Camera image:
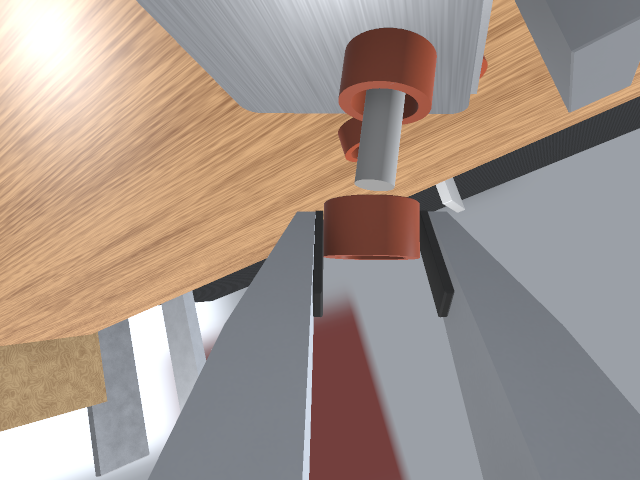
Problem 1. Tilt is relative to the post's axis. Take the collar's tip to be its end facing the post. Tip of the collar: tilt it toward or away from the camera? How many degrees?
Away, 2.4°
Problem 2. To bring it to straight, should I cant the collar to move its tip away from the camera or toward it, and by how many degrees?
Tip away from the camera, 2.4°
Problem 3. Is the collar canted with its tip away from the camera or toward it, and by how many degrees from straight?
Tip toward the camera, 2.4°
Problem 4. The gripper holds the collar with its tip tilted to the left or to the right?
The tip is tilted to the left.
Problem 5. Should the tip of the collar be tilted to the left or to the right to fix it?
The tip should be tilted to the right.
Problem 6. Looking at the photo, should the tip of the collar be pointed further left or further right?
It should be pointed further right.
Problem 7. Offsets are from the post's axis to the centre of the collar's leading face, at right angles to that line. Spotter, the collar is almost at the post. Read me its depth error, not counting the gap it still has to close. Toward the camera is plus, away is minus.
-2 mm
